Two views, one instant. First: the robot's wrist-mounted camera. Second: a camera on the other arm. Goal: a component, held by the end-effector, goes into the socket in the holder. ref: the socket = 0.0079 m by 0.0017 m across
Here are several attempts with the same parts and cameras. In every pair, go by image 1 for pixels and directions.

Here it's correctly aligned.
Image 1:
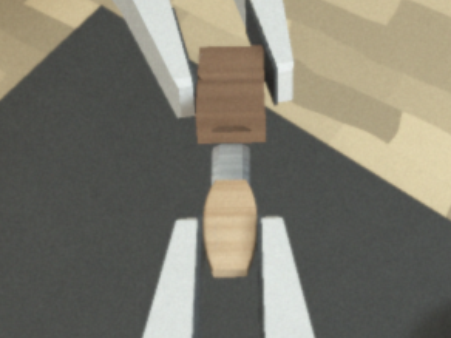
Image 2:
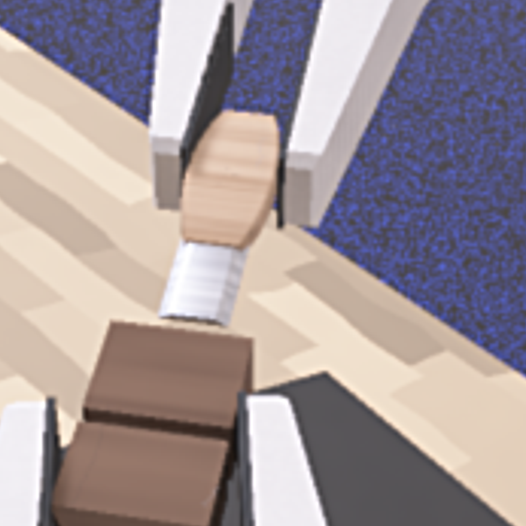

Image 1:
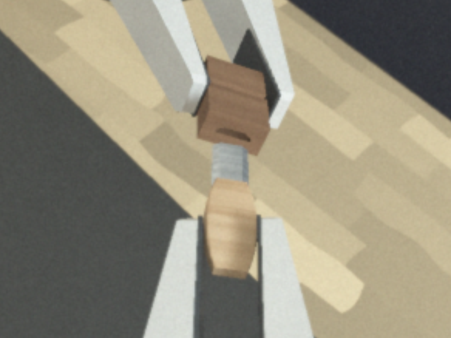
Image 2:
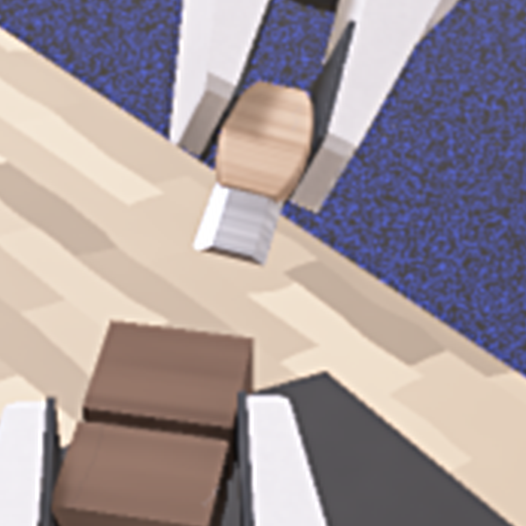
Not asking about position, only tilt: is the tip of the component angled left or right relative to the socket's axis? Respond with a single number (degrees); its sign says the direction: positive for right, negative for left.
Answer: +3
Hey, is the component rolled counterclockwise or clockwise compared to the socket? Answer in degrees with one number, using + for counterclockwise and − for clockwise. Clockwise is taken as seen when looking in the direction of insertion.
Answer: +9
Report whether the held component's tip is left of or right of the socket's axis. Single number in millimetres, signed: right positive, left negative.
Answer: -0.8
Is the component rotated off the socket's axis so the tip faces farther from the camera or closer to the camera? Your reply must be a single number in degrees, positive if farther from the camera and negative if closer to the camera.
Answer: -7
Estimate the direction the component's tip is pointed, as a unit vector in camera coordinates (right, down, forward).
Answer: [-0.02, -0.72, 0.69]

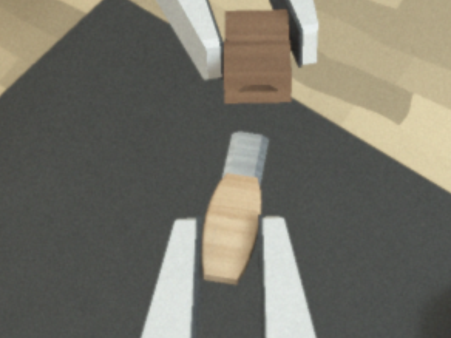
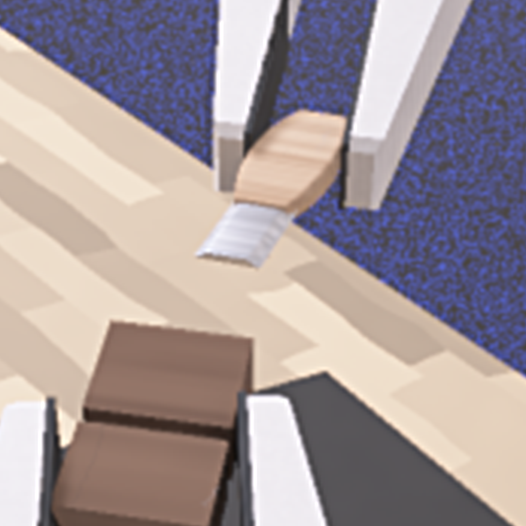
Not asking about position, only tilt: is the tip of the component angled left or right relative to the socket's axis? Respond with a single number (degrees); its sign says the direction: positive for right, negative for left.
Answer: +10
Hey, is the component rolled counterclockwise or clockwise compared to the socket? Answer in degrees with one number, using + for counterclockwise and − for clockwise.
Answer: -4
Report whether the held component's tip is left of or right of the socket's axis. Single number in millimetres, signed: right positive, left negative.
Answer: -1.6
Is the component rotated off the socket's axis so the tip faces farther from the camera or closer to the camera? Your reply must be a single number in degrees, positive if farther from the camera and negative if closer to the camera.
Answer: -10
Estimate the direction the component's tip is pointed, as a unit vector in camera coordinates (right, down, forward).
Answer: [0.15, -0.82, 0.55]
